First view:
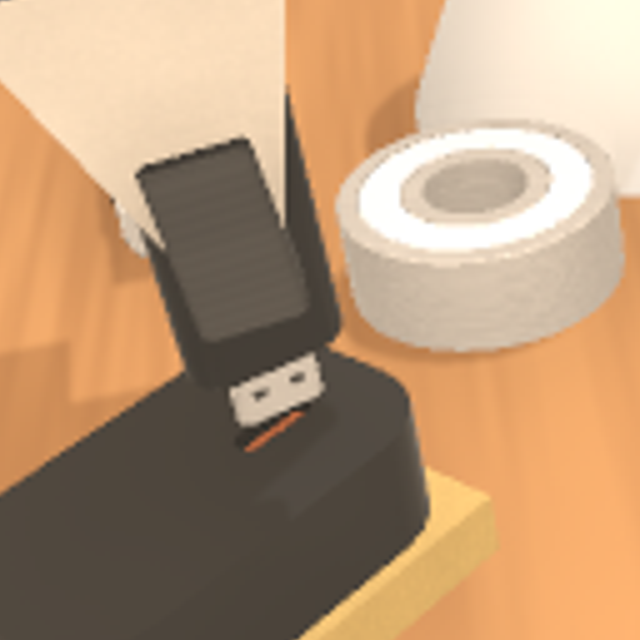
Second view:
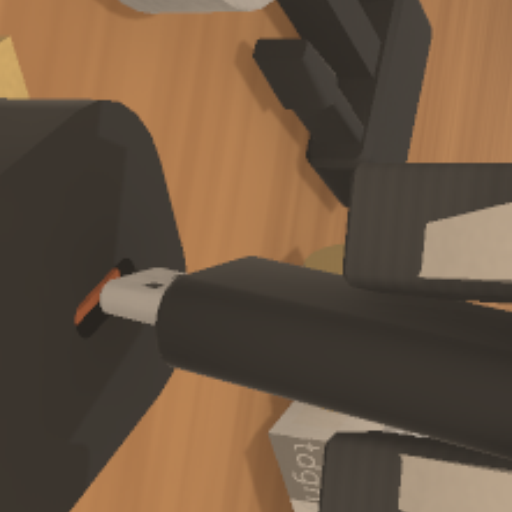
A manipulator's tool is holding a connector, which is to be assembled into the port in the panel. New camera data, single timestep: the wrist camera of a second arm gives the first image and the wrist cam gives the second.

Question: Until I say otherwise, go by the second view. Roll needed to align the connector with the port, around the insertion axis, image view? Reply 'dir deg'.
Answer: ccw 22
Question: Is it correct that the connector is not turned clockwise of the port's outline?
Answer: No
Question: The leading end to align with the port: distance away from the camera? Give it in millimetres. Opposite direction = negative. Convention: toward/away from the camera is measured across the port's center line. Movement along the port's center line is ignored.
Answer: -1.1
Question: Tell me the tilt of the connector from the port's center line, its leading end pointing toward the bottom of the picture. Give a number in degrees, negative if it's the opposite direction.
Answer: -7
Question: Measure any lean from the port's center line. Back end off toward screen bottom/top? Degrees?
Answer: Toward screen bottom, 7°
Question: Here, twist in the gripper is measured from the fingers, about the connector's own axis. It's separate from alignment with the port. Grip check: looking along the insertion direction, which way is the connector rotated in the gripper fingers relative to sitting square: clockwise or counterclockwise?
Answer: Counterclockwise
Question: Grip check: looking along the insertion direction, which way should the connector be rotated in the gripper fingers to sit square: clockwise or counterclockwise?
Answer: Clockwise
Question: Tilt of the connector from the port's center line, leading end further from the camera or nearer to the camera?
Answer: further
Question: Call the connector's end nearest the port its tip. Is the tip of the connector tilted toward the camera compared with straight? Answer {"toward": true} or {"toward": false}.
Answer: {"toward": false}
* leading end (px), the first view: [280, 404]
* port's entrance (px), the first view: [272, 423]
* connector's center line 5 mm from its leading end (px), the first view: [270, 365]
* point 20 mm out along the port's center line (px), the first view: [229, 244]
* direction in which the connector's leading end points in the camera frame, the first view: [0.05, 0.75, 0.65]
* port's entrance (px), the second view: [106, 297]
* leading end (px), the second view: [130, 288]
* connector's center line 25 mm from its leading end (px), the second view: [435, 362]
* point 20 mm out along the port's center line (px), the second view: [351, 321]
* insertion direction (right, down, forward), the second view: [-0.91, -0.10, 0.40]
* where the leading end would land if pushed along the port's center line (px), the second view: [115, 287]
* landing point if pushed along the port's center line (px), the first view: [283, 415]
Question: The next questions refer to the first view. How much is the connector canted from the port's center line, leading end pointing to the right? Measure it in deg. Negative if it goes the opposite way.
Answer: +2
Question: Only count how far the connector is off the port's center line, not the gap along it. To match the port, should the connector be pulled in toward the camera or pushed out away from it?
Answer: Pulled in
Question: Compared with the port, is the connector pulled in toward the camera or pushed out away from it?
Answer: Pushed out
